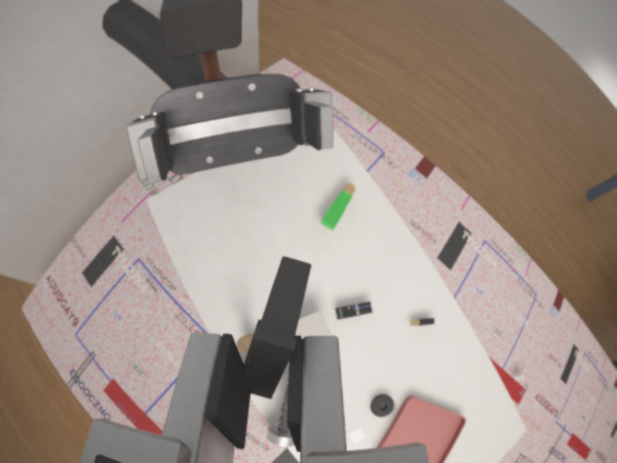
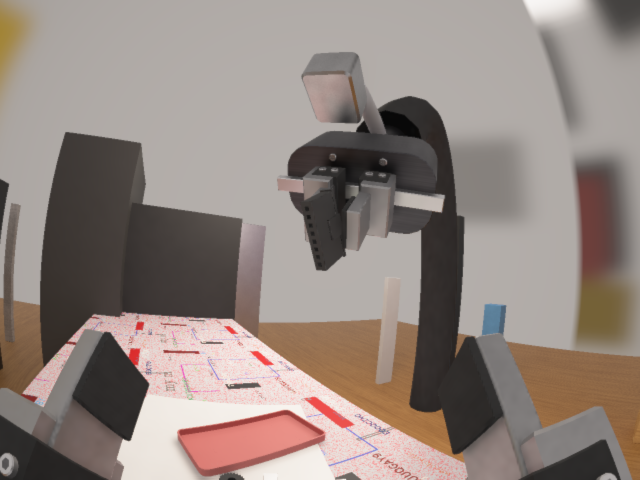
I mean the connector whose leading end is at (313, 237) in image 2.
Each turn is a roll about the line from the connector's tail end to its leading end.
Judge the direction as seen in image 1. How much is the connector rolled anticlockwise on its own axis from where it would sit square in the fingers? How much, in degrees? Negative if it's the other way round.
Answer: -14.2
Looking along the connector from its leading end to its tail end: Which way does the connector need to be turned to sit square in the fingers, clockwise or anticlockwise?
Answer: clockwise
